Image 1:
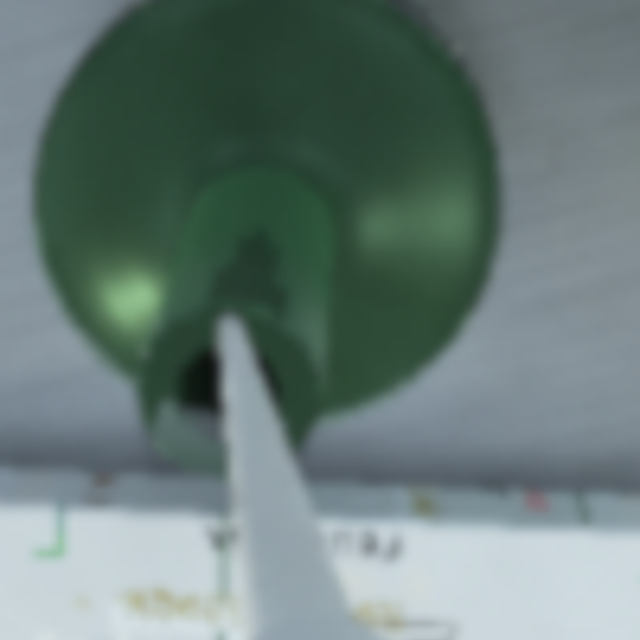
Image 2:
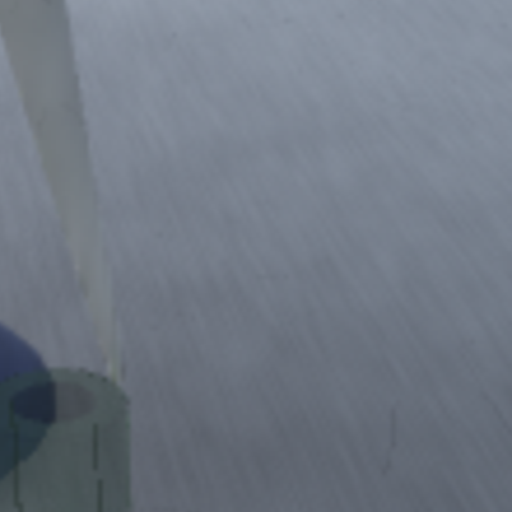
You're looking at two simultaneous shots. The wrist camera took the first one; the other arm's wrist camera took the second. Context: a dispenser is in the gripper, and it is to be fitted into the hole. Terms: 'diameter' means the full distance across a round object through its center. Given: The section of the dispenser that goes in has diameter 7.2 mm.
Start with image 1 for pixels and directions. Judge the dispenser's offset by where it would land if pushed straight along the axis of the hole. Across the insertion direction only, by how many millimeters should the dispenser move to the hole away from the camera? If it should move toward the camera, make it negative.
+6.5 mm
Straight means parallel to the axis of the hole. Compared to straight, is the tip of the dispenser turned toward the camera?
Yes
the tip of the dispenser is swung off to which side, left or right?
left
